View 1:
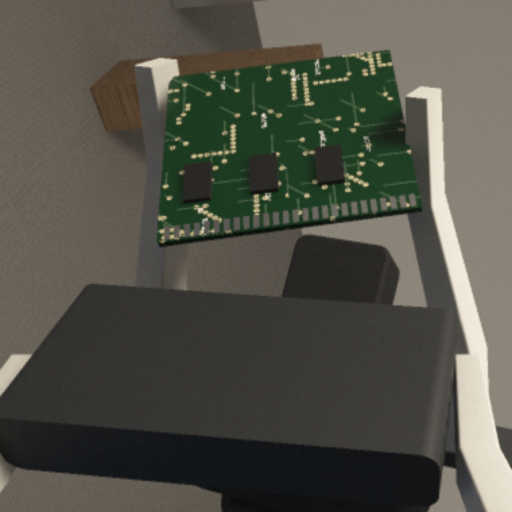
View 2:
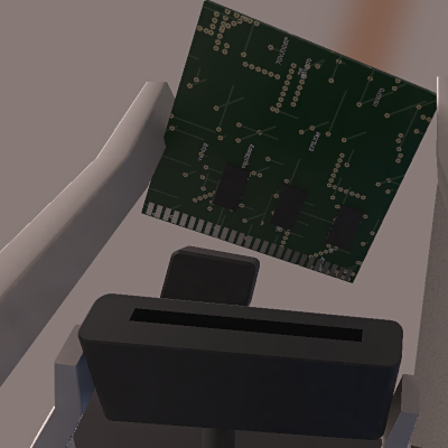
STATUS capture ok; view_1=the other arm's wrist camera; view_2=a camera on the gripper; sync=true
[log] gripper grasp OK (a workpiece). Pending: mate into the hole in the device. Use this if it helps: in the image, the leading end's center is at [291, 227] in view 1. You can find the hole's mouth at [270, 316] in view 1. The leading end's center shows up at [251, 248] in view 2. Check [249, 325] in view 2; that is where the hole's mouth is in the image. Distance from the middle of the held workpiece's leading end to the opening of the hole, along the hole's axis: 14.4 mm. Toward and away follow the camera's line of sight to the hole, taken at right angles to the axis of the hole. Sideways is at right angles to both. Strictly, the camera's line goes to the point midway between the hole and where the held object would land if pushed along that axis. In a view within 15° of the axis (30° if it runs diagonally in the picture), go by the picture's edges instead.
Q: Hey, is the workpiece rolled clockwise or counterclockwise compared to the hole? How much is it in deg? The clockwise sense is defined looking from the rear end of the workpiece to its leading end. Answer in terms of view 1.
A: Clockwise, 2 degrees
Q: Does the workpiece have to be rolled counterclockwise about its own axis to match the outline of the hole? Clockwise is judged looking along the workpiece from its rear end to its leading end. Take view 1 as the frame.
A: Yes
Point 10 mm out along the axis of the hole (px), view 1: [283, 287]
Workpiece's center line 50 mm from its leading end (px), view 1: [281, 79]
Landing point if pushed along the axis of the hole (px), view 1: [272, 268]
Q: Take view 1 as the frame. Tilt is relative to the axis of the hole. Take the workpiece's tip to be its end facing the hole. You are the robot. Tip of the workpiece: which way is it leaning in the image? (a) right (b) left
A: a
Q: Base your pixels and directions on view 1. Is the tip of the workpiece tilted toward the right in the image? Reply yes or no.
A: yes
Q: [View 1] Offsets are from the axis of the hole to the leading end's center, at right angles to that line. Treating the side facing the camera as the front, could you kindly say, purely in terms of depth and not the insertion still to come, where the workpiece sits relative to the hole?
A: In front of it
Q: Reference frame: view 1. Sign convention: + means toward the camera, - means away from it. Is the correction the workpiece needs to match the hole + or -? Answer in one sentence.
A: The correction is -.
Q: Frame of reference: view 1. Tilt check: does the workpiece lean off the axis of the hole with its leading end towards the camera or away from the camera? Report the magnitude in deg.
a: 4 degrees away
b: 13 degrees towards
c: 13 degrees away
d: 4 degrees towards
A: a
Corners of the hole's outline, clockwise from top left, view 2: [135, 308], [362, 329], [361, 341], [128, 320]
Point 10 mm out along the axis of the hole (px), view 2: [248, 300]
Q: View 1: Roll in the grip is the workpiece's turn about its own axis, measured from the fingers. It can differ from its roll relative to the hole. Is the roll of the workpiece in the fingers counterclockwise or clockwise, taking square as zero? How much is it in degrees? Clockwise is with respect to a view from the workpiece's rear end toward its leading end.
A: Counterclockwise, 3 degrees
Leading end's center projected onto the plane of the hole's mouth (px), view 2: [252, 284]
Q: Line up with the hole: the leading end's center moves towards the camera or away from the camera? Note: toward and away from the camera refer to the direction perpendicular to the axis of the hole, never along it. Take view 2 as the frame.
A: Towards
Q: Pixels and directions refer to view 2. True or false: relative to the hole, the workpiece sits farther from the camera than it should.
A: True
